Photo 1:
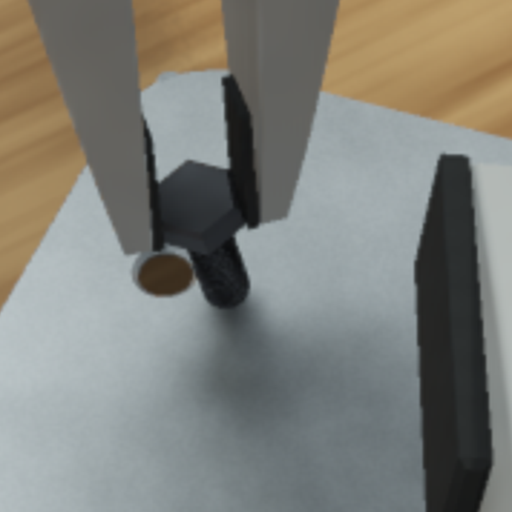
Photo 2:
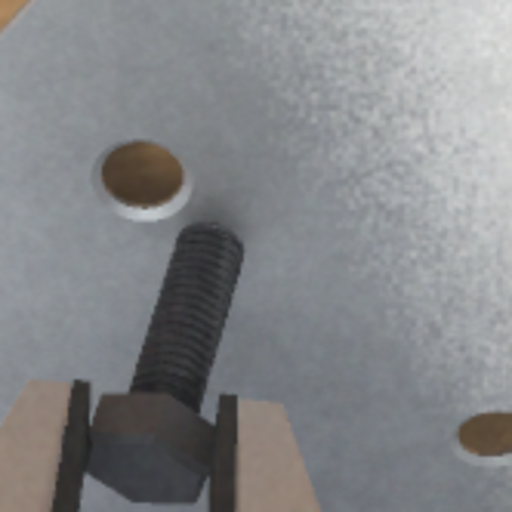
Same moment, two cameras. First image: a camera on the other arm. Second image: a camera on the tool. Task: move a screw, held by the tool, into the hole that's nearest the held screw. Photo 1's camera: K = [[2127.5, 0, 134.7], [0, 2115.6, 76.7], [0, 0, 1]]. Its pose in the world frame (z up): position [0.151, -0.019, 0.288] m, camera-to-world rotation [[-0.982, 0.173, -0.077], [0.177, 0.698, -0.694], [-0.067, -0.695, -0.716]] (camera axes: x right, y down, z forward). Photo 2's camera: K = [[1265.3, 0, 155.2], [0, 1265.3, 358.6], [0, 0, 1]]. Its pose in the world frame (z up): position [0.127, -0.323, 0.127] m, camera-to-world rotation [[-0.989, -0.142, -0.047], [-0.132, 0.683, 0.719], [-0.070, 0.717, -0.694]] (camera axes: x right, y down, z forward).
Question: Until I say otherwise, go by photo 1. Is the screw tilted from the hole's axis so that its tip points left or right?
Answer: Right
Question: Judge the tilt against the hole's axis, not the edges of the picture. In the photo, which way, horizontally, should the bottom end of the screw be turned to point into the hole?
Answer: Left
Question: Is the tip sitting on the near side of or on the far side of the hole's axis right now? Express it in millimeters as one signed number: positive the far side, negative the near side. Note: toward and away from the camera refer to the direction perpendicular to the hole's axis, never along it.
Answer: -5.3
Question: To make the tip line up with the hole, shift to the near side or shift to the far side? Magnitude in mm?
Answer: Far side, 5.3 mm
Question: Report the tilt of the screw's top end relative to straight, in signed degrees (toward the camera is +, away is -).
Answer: +11°
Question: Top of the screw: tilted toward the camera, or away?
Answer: Toward
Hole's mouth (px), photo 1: (165, 271)
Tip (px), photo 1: (226, 288)
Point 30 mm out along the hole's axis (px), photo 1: (154, 148)
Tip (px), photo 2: (211, 244)
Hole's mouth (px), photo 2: (141, 181)
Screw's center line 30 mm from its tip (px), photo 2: (143, 468)
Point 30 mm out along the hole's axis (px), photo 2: (116, 381)
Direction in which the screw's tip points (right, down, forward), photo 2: [0.25, -0.79, 0.56]
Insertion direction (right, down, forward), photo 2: [0.07, -0.72, 0.69]
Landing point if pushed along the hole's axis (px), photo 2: (212, 238)
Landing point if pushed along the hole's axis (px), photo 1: (226, 292)
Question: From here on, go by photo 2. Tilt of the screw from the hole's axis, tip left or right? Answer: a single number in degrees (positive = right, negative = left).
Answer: 10
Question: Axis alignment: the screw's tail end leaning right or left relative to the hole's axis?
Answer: Left
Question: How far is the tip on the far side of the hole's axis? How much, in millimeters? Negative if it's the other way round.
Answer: 7.2
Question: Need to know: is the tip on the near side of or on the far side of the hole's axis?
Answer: Far side
